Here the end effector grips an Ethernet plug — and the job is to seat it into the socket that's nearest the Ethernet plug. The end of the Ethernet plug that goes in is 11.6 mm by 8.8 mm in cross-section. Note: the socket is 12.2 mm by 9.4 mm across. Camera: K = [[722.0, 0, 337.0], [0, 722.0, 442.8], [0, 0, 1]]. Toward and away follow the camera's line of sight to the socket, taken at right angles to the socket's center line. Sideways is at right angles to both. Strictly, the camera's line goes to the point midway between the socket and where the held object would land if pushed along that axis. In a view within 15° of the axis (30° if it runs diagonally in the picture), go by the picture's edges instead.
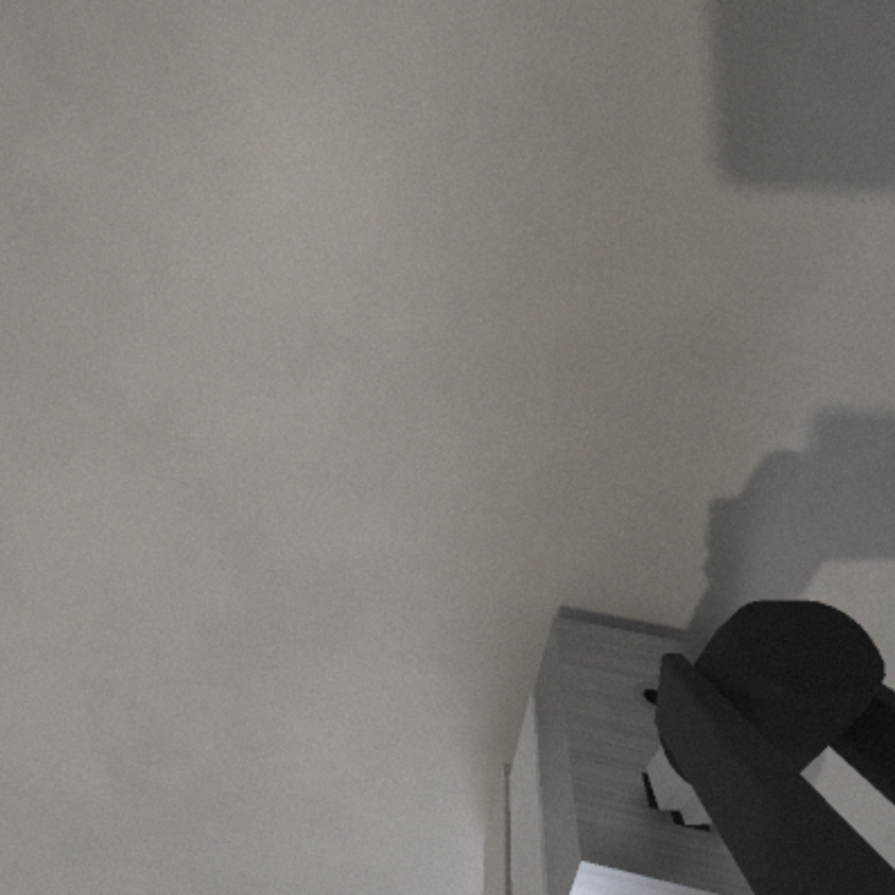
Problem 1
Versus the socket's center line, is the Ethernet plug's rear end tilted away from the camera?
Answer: no
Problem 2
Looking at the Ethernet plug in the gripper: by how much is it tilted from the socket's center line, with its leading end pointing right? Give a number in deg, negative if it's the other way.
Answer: -8
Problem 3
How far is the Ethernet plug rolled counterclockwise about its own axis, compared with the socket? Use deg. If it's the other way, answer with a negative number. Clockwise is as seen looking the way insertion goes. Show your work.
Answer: Across its leading end, its midline runs from (677, 761) to (697, 817)
Matched to the socket, that would run from (684, 762) to (691, 816)
So it's rolled about 13° counterclockwise
Answer: 13
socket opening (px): (683, 797)
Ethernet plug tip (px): (687, 788)
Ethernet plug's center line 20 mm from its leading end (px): (734, 732)
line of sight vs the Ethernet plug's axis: 32°
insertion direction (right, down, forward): [-0.09, 0.91, 0.40]
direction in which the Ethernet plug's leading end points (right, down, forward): [-0.01, 0.73, 0.68]
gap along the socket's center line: 2.1 mm
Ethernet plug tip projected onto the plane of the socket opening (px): (683, 798)
